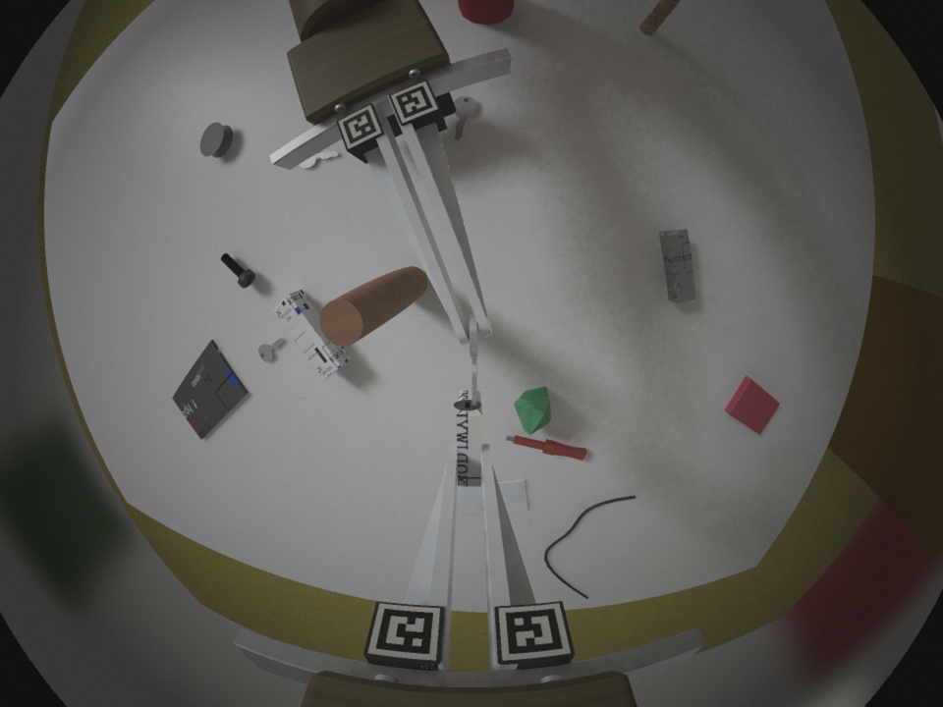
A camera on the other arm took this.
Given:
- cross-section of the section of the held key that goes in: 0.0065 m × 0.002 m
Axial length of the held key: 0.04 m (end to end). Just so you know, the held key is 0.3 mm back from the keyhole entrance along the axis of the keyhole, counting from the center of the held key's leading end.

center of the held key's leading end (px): [474, 404]
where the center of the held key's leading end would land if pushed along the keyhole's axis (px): [474, 405]
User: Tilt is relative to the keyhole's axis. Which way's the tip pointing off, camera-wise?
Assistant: Toward the camera.
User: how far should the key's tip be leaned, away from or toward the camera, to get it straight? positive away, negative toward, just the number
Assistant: +6°
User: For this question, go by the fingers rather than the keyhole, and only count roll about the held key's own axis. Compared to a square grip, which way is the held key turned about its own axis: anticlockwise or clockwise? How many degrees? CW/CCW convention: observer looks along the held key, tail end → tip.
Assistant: Unclear from this view: somewhere between 22° clockwise and 10° anticlockwise. A closer look or another angle would help.
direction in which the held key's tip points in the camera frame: [0.01, 0.99, 0.16]
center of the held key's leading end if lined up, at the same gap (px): [467, 404]
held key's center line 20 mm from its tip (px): [474, 360]
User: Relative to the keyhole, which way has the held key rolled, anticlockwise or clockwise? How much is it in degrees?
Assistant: Hard to tell from this view: probably between 13° clockwise and 19° anticlockwise. I'd look again from closer, or from another side.
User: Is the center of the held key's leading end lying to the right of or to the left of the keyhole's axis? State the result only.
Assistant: right
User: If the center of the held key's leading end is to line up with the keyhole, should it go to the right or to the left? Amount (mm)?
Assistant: left, 3 mm
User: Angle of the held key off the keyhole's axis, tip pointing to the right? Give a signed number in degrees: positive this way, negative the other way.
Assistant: 0
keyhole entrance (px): [467, 405]
